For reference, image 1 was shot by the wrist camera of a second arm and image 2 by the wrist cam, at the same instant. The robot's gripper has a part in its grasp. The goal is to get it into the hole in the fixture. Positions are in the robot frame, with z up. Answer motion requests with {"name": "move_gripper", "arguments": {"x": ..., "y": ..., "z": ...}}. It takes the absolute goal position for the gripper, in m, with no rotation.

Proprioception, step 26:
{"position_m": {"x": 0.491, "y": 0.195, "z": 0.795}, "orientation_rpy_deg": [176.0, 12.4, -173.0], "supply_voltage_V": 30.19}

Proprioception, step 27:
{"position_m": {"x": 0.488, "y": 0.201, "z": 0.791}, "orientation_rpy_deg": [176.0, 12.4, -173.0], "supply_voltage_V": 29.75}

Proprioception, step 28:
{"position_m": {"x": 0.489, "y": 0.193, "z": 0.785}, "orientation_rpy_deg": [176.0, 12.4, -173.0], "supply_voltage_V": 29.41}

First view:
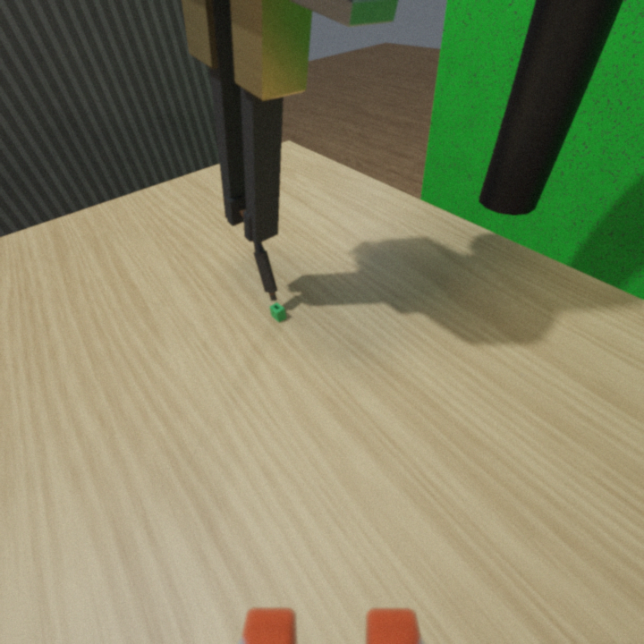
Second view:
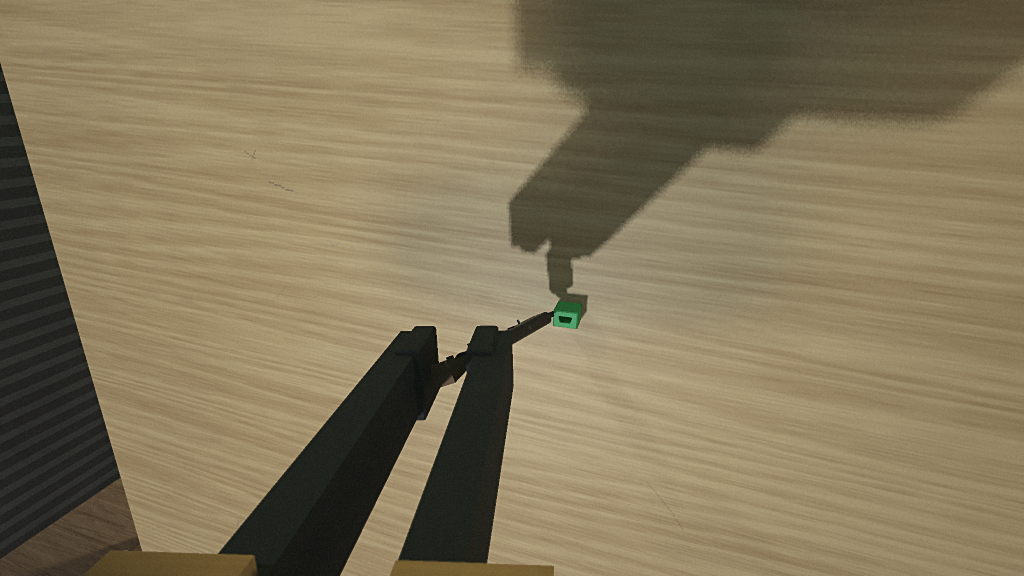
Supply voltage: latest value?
29.41 V
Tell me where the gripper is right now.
{"x": 0.489, "y": 0.193, "z": 0.785}
